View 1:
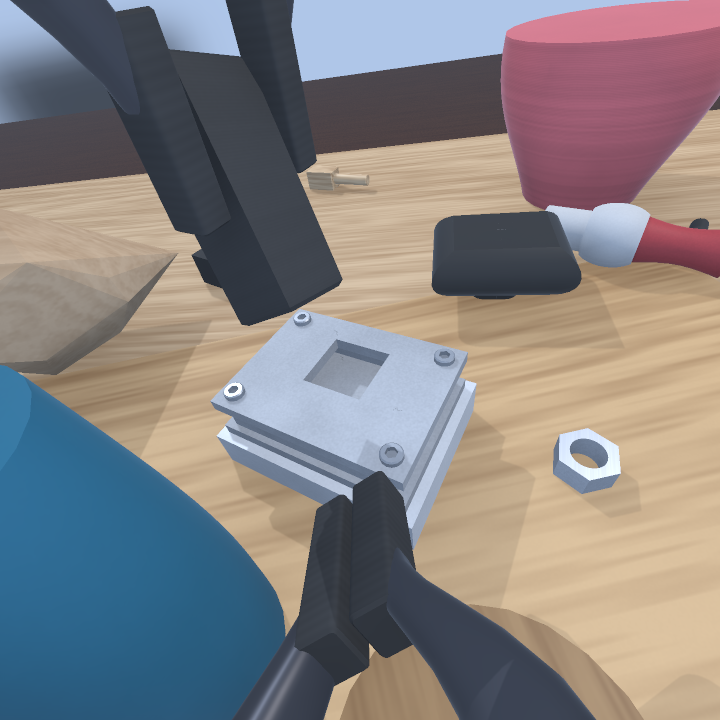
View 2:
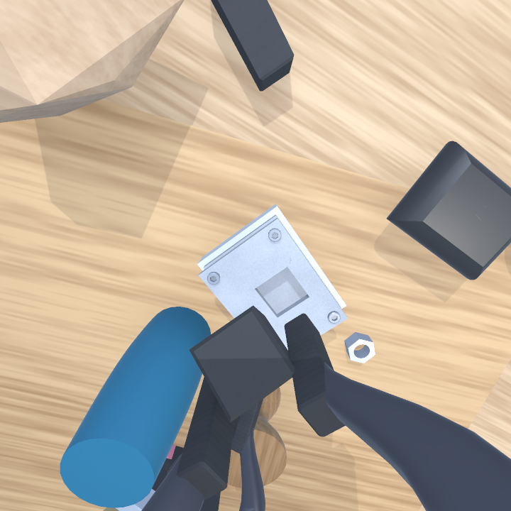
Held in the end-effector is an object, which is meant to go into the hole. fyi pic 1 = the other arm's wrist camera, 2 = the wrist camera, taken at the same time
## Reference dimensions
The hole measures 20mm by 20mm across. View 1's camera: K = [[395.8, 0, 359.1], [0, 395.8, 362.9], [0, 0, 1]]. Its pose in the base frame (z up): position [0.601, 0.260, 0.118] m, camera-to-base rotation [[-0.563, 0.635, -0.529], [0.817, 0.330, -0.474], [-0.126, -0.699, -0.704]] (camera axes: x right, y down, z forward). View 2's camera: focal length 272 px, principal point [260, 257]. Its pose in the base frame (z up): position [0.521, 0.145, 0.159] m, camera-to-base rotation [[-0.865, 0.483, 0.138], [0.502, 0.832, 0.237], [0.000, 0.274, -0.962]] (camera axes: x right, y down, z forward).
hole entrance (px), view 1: [346, 367]
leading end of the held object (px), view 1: [294, 305]
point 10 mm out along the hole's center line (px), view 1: [341, 343]
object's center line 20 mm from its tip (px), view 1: [253, 220]
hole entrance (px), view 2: [282, 292]
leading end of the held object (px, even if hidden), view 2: [258, 348]
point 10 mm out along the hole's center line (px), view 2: [283, 301]
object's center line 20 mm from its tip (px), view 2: [254, 351]
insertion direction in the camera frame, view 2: [0.00, -0.27, 0.96]
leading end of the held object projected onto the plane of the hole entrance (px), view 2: [259, 308]
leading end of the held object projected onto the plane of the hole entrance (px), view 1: [322, 400]
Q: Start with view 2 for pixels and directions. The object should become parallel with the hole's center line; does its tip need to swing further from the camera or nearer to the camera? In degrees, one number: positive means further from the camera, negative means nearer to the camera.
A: -31.1
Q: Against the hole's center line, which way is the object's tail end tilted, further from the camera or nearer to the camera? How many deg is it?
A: 31.1° nearer
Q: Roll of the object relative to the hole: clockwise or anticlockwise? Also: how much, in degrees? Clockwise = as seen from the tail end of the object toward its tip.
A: 0.6° clockwise
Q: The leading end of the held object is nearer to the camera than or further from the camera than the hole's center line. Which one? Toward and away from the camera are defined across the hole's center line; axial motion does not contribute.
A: further
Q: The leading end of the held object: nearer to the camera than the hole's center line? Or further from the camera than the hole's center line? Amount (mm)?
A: 7.6 mm further
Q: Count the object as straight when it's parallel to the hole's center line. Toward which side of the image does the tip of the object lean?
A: Right
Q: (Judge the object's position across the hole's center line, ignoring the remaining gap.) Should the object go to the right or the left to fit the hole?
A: It should go to the right.
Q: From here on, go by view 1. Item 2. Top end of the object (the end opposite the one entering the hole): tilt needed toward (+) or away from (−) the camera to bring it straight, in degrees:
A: 29.5°
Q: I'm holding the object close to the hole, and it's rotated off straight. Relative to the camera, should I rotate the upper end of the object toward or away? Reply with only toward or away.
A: toward
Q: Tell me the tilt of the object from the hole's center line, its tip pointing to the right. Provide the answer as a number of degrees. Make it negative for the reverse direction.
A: 10.4
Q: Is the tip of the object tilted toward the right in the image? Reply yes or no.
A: yes
